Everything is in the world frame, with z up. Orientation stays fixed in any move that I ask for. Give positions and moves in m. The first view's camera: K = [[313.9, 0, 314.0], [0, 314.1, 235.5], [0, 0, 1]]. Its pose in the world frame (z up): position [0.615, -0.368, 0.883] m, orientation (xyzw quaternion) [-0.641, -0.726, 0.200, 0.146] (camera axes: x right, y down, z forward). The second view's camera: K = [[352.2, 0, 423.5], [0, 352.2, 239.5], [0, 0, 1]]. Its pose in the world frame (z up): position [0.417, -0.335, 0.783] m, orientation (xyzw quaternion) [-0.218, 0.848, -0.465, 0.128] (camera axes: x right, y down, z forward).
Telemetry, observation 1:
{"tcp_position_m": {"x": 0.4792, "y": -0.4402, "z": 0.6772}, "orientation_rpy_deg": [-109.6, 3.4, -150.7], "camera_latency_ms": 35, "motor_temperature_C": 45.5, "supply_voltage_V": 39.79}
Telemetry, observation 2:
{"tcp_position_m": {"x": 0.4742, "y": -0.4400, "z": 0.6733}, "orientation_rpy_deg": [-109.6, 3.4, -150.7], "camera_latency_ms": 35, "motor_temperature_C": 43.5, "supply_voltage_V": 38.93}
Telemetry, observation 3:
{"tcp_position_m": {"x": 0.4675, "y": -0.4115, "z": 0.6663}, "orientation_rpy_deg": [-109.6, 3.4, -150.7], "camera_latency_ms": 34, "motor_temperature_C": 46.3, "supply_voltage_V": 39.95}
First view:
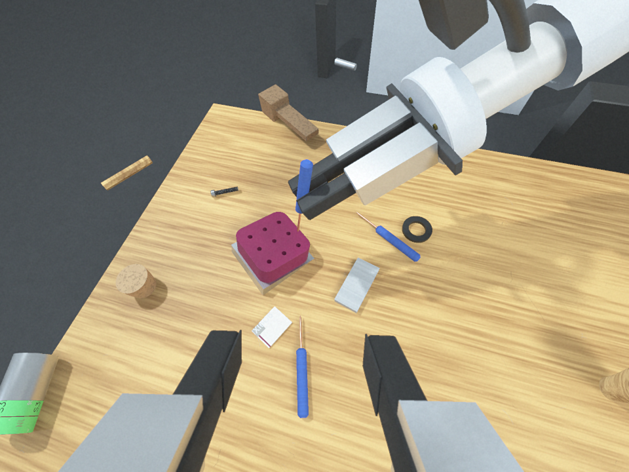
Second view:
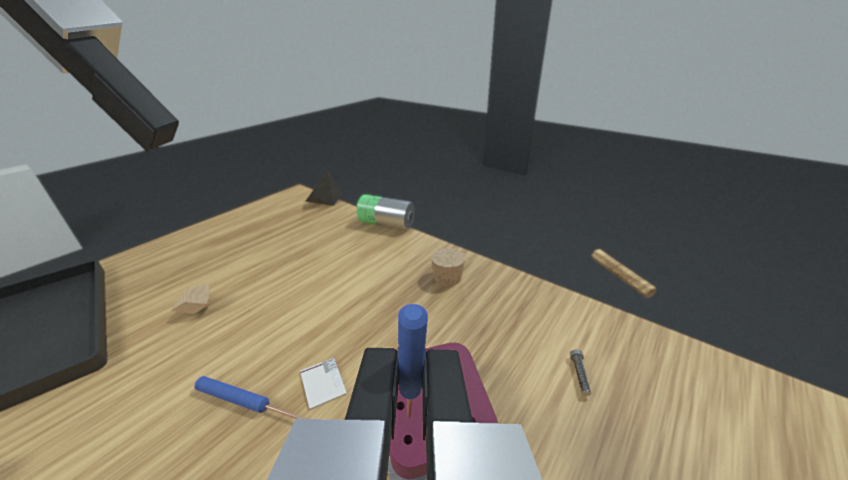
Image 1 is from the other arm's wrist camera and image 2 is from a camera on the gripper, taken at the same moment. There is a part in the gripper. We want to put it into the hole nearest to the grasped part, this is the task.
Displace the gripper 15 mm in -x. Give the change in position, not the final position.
{"x": -0.0150, "y": 0.0000, "z": 0.0000}
